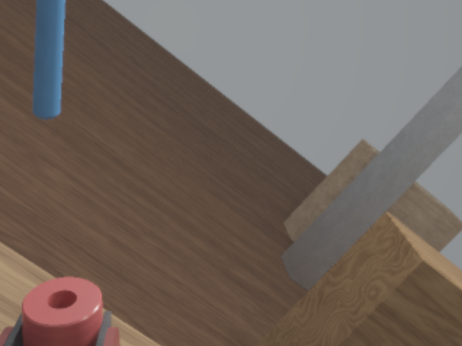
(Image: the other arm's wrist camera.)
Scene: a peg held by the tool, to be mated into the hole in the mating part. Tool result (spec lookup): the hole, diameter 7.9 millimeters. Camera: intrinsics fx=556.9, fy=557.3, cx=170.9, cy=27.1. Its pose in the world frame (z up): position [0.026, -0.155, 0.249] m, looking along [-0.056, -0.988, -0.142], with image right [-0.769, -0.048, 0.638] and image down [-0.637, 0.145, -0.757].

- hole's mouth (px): [62, 299]
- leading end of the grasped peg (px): [46, 116]
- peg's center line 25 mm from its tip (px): [50, 15]
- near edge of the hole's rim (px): [62, 308]
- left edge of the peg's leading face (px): [36, 116]
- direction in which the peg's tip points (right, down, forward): [-0.08, 0.98, 0.16]
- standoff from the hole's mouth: 50.9 mm
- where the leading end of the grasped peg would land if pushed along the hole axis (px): [53, 307]
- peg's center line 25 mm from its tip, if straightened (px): [42, 15]
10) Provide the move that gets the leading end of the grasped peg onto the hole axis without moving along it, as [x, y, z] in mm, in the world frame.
[-1.1, -3.5, 0.9]
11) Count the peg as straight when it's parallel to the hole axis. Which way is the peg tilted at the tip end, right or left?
Left
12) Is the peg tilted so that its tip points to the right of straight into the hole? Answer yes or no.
no
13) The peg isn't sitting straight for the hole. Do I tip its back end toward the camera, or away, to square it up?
Away
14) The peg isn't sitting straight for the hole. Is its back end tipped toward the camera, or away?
Toward
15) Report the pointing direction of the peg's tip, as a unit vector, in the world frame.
[-0.58, -0.02, -0.82]
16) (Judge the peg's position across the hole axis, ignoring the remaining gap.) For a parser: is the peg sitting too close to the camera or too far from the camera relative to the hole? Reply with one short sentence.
It is too close to the camera.
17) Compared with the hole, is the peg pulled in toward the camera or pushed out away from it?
Pulled in
